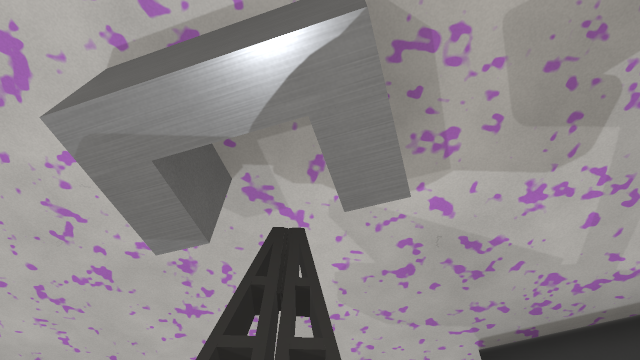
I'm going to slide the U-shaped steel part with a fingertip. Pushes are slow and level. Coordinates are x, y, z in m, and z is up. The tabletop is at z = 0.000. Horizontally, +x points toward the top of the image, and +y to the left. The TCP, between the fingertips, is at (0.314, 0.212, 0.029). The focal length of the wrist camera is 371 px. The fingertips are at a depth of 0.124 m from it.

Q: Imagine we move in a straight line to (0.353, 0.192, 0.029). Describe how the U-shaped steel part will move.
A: It slides, and turns counterclockwise by about 25° (seen from above).

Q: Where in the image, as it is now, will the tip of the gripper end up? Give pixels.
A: (352, 134)

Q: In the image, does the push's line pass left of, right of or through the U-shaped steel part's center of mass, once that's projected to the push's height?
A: Right of it

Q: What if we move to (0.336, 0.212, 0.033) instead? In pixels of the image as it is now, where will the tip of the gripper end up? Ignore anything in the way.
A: (284, 188)

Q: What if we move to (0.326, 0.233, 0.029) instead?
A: (219, 207)

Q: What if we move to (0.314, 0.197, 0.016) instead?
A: (331, 211)
